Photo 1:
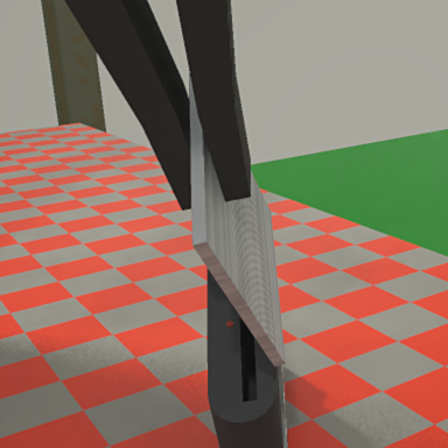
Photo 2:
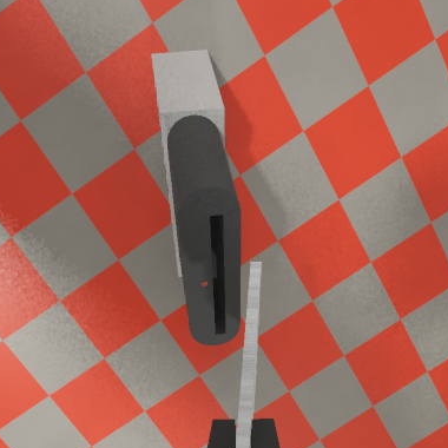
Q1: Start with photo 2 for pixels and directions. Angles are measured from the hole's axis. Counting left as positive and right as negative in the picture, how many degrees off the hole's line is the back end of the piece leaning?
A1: 13°
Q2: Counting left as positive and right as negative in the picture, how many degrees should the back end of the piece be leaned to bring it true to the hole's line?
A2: -13°
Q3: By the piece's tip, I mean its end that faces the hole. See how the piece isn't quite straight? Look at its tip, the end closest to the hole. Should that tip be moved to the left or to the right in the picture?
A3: Left
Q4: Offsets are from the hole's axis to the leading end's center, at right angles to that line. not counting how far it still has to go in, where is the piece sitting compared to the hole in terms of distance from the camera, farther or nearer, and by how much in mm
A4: farther, 2.2 mm
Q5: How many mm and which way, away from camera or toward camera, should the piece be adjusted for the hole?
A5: 2.2 mm toward the camera.
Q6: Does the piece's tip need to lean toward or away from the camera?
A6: It needs to lean away from the camera.
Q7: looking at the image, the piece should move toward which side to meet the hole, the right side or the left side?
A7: the left side
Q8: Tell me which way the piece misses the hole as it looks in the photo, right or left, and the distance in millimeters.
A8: Right, 8.3 millimeters
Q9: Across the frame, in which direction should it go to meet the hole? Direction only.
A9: left
